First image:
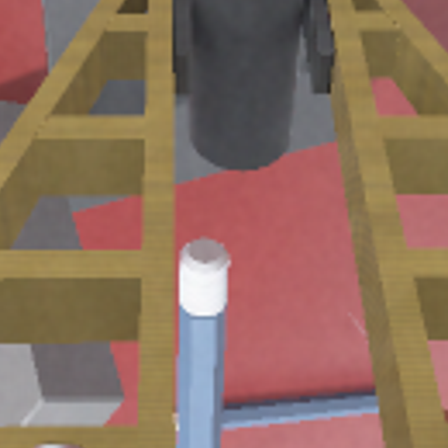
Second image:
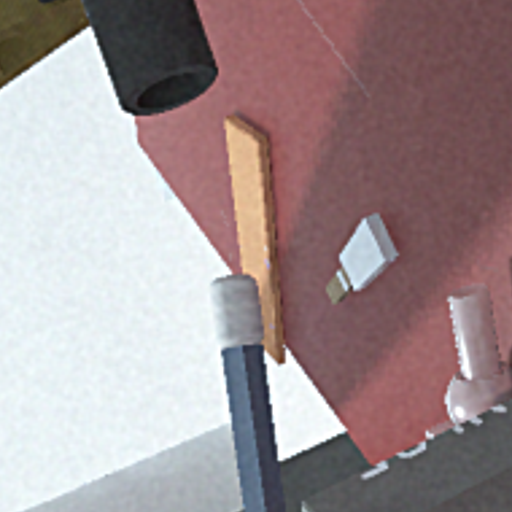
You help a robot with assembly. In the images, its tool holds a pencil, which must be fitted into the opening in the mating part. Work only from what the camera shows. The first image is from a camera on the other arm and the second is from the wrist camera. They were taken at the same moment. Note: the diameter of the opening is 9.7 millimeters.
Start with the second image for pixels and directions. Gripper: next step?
Tilt the pencil's back end 12° right, pivoting on its leading end. Move the pencil 4.4 mm closer to the camera. Then slide it straight in.
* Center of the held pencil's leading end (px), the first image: [204, 250]
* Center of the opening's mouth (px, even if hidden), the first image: [239, 131]
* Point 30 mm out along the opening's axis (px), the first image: [233, 270]
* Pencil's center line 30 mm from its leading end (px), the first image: [200, 402]
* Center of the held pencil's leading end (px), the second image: [231, 277]
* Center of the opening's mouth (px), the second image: [170, 91]
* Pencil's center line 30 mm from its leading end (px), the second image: [260, 481]
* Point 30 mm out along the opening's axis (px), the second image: [246, 307]
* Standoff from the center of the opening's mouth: 24.8 mm
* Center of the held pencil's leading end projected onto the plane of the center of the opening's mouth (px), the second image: [170, 104]
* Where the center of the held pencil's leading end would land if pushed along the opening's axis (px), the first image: [207, 133]
